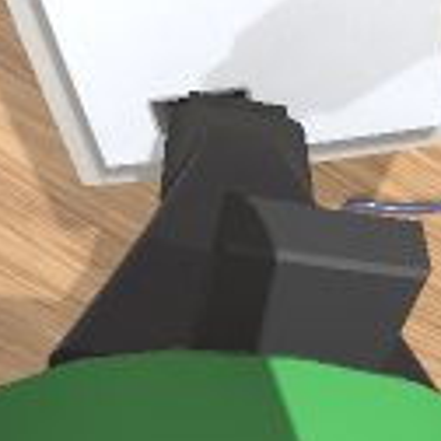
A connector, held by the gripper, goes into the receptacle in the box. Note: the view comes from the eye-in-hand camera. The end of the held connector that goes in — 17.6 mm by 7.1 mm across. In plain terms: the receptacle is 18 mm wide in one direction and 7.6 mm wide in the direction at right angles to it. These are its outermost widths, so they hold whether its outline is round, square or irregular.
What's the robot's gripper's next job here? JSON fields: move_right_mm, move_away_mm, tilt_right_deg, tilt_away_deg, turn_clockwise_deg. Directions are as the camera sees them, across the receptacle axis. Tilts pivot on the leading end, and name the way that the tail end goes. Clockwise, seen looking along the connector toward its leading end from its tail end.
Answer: {"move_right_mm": -5.8, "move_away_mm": 2.3, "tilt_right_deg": -6, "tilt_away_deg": 3, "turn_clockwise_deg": -25}
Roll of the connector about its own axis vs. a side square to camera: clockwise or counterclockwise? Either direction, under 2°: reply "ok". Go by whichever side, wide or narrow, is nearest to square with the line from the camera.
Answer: Clockwise
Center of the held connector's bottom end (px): x=235, y=113
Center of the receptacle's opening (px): x=202, y=113
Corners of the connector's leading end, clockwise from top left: x=190, y=89, x=287, y=105, x=278, y=137, x=183, y=121
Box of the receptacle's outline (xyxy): [149, 90, 255, 134]
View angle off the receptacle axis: 38°
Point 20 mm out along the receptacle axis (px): x=185, y=185
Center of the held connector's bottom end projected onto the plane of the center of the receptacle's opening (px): x=235, y=109
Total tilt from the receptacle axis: 7°
